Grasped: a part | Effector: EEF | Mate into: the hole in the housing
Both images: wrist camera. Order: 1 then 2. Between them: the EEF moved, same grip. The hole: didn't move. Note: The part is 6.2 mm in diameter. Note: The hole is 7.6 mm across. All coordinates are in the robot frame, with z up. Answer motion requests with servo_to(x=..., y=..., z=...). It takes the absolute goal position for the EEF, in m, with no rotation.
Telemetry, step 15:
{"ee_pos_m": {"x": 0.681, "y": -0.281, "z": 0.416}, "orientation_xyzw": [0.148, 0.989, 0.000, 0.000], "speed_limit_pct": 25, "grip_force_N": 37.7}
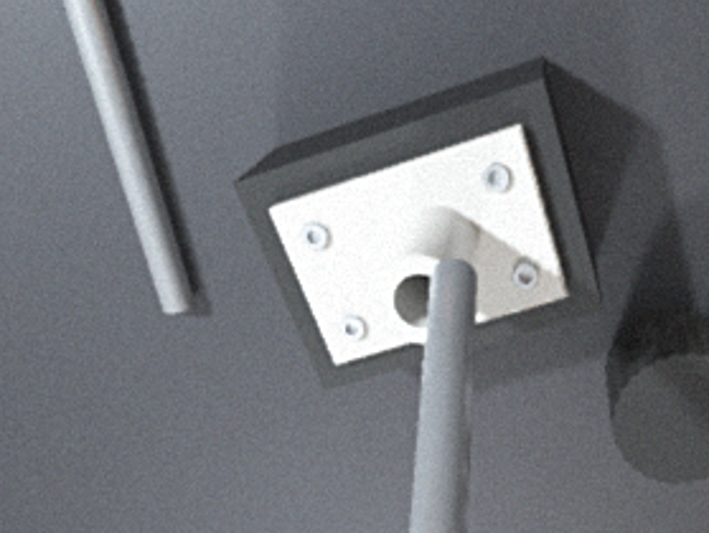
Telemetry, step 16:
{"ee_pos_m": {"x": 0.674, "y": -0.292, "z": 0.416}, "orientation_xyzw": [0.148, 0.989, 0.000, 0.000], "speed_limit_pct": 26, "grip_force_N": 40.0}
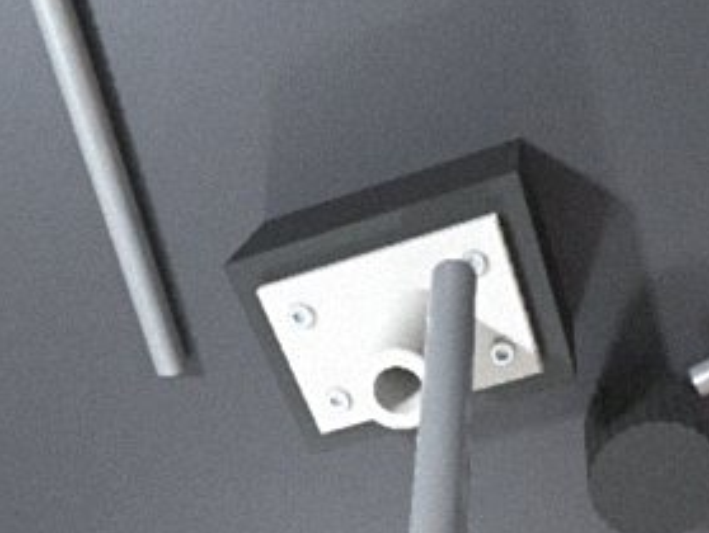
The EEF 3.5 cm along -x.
servo_to(x=0.639, y=-0.292, z=0.416)

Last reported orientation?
[0.148, 0.989, 0.000, 0.000]
